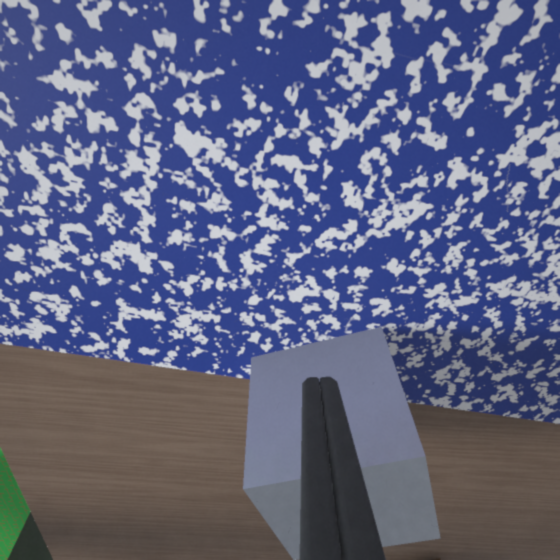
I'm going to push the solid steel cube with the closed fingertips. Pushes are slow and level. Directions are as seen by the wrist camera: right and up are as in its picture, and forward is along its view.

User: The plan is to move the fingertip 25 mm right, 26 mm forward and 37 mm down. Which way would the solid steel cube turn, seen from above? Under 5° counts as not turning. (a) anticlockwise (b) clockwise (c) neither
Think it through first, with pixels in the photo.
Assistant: The push goes from (319, 381) to (383, 466).
In the photo, it goes mostly down.
The center of mass is at (338, 440). Projected to the push's height, it's at (345, 490).
The push's line passes right of the center of mass.
Pushing down, right of the center of mass, turns it clockwise.
Answer: b
